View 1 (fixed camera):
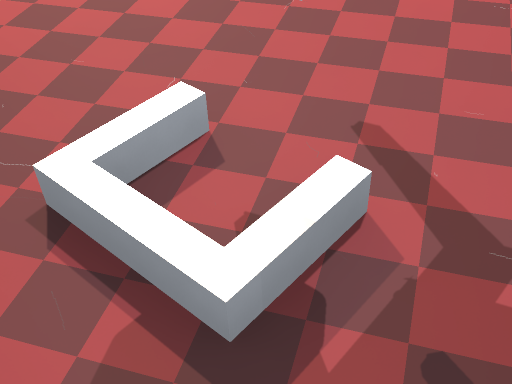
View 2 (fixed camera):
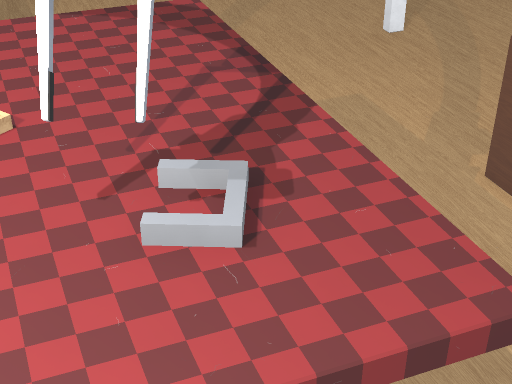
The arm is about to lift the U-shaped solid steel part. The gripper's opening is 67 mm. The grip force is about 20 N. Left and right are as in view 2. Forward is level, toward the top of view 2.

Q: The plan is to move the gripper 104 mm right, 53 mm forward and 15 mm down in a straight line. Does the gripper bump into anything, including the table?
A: No.
